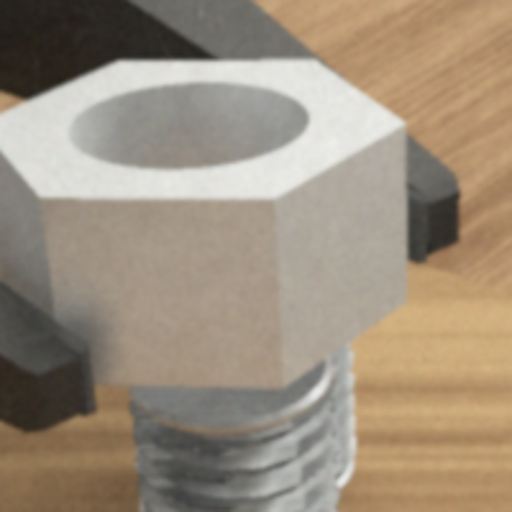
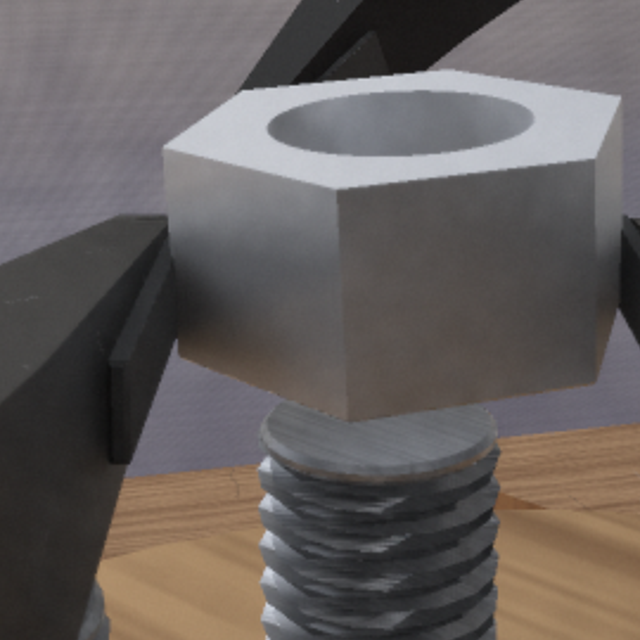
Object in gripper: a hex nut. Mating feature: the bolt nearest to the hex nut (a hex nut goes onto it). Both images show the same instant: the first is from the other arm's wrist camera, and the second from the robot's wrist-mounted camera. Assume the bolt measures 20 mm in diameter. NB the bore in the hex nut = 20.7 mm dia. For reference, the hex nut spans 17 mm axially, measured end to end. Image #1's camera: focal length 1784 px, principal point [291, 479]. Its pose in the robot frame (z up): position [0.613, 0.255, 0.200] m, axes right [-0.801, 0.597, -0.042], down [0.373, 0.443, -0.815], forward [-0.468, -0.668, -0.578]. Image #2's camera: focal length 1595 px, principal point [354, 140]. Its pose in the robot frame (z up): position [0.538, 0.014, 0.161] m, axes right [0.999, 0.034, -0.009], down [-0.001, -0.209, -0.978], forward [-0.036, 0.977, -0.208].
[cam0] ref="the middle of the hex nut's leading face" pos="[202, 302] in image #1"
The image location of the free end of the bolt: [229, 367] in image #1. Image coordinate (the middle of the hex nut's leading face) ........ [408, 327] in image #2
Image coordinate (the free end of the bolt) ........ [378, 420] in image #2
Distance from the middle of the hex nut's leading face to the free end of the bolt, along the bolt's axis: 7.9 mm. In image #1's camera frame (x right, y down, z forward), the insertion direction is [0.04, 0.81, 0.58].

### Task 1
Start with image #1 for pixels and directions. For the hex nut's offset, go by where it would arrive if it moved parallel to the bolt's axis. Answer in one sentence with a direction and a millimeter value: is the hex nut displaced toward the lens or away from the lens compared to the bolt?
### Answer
It is displaced 1.3 mm toward the lens.
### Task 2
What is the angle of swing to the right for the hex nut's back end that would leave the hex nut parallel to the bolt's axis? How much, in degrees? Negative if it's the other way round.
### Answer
0
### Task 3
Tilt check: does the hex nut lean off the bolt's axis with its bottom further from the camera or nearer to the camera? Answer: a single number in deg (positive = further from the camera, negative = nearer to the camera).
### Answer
-3
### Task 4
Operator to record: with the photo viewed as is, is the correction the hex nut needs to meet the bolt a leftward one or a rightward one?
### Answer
Rightward
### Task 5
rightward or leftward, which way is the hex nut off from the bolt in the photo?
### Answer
leftward
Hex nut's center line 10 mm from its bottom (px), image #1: [194, 199]
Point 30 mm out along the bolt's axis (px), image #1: [207, 63]
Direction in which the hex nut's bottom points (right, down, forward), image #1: [0.04, 0.85, 0.53]
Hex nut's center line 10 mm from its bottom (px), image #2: [403, 207]
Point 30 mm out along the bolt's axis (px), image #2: [376, 53]
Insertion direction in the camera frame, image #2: [0.01, 0.98, 0.21]
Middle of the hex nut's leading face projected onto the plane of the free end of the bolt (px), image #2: [408, 420]
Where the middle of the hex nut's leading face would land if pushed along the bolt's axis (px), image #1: [208, 376]
